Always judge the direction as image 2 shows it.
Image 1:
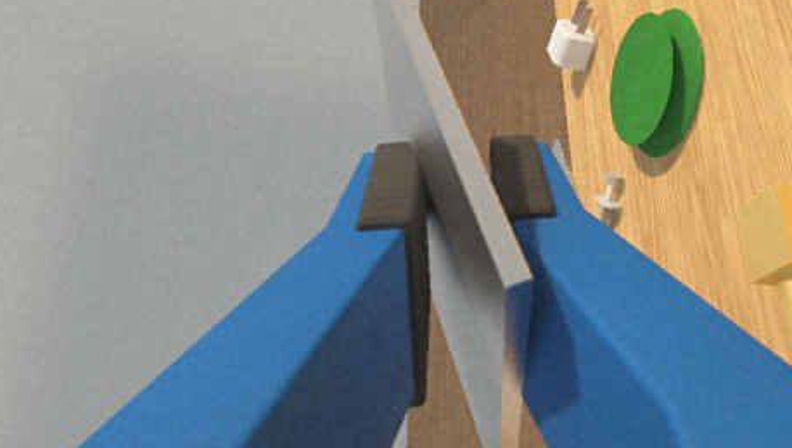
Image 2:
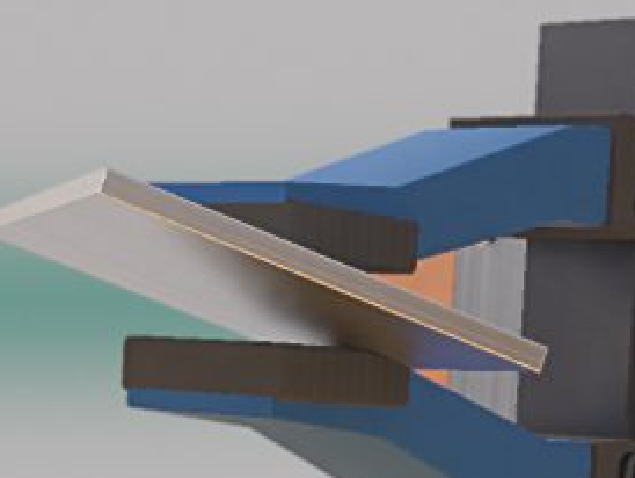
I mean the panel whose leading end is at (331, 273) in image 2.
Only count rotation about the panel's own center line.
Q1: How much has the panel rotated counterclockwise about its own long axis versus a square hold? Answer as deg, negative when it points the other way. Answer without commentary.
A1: -17
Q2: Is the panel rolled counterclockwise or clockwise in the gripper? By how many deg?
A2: 17 degrees clockwise
